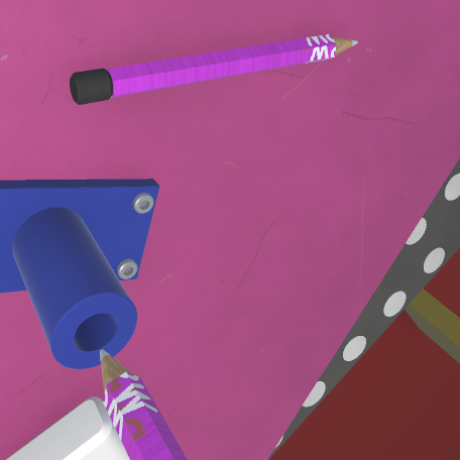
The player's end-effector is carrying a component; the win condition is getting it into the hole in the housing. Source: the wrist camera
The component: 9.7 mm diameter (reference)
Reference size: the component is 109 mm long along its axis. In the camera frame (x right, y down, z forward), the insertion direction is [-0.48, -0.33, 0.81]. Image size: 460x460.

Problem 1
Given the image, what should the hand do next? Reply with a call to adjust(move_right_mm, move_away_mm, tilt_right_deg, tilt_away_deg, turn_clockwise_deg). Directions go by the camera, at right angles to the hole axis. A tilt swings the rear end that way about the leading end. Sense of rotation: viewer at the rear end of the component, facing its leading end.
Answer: adjust(0.8, -0.6, -1, 2, 0)
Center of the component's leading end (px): (101, 351)
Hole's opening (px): (96, 332)
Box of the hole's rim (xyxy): [74, 313, 117, 351]
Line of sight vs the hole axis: 46°
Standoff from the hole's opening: 6 mm
